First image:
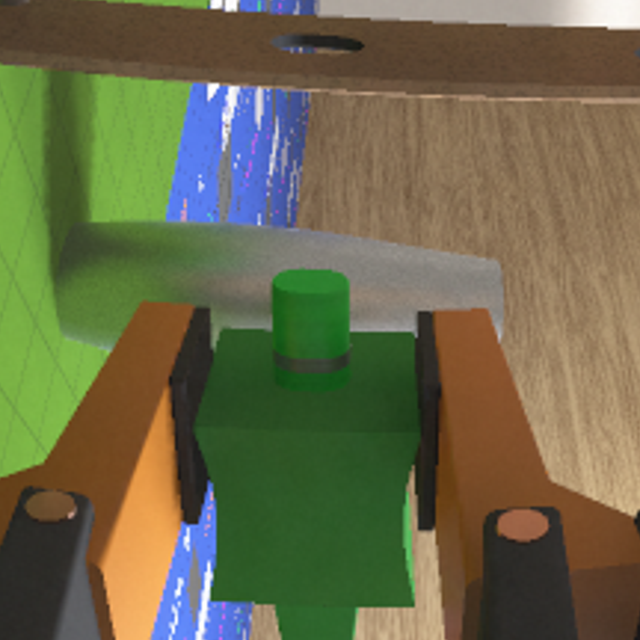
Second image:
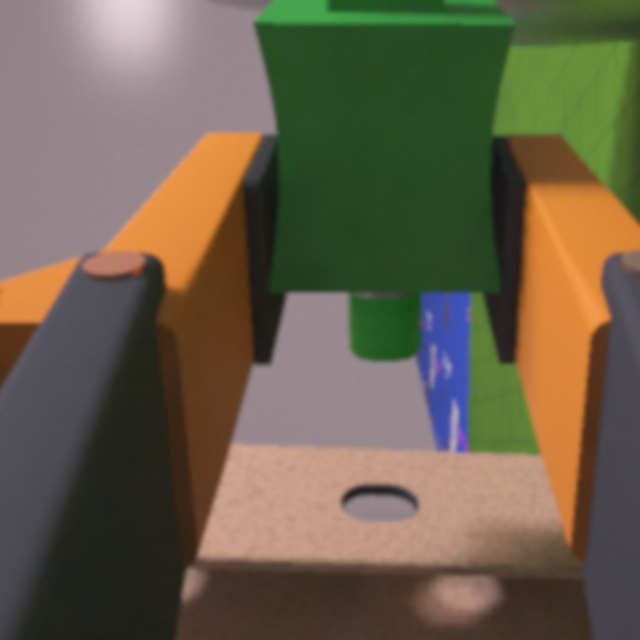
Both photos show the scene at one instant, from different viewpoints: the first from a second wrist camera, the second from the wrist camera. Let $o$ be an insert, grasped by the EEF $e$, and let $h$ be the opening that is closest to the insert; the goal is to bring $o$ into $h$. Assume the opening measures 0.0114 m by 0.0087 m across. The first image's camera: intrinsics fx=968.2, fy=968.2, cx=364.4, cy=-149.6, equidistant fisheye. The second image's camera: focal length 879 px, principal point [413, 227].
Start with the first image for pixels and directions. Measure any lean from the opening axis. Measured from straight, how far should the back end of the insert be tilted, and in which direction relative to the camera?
3°, away from the camera
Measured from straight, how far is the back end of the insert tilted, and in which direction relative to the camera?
3°, toward the camera
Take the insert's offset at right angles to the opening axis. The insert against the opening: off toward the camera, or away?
toward the camera
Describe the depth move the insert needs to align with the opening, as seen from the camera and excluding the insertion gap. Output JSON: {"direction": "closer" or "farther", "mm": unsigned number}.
{"direction": "farther", "mm": 4.4}
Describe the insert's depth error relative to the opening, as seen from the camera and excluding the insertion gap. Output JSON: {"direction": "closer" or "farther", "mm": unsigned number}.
{"direction": "closer", "mm": 4.4}
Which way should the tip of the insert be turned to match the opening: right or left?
Right
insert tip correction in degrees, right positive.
3
